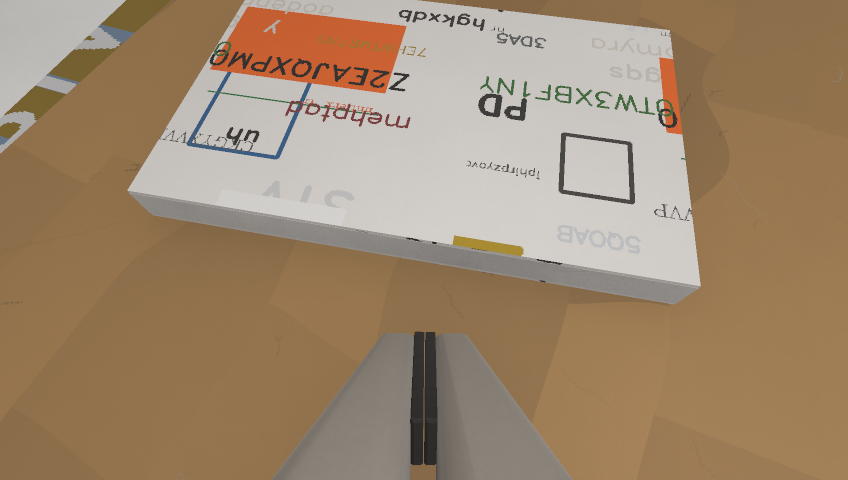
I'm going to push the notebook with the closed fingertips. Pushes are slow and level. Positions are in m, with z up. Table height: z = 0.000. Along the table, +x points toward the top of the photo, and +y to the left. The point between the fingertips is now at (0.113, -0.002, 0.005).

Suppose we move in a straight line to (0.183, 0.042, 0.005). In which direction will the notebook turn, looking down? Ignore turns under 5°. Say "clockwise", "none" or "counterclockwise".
clockwise

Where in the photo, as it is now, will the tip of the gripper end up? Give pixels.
(268, 103)

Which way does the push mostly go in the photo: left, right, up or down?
up

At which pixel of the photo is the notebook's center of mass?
(430, 115)

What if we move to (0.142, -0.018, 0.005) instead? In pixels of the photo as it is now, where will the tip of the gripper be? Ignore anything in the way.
(491, 229)

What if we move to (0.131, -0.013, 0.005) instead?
(470, 271)
